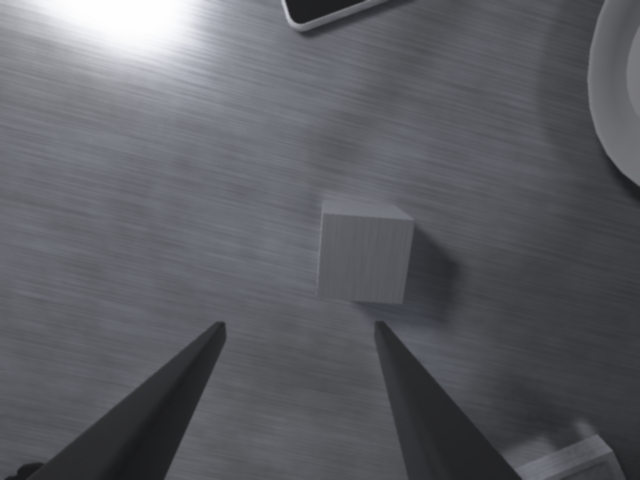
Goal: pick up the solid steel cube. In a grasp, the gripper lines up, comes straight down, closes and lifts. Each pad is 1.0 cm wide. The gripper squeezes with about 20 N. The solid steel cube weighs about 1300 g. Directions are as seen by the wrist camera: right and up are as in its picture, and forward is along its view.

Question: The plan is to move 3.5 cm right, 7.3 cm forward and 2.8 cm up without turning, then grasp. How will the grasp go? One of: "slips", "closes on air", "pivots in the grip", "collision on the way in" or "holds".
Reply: holds
